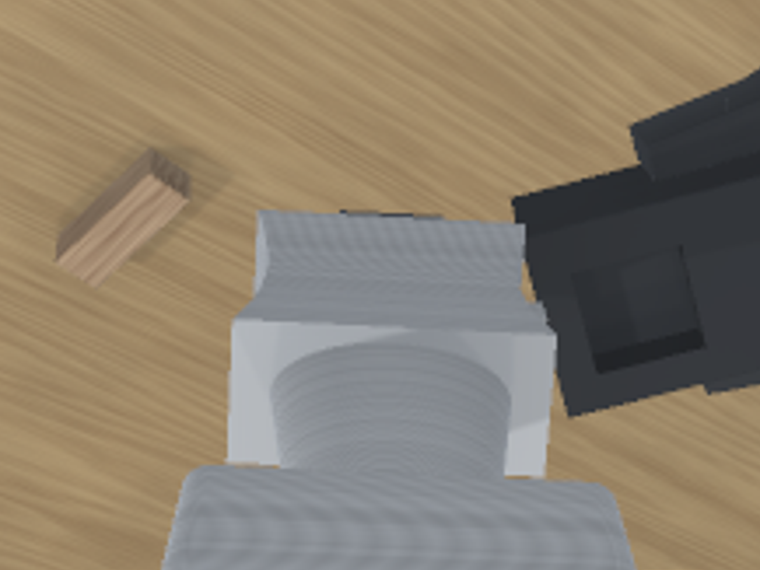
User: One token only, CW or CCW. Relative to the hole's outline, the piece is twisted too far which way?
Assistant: CW
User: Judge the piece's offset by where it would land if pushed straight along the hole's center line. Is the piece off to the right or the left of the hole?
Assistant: It's off to the left.
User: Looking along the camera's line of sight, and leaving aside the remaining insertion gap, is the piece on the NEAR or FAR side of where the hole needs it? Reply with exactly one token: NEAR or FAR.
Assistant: NEAR
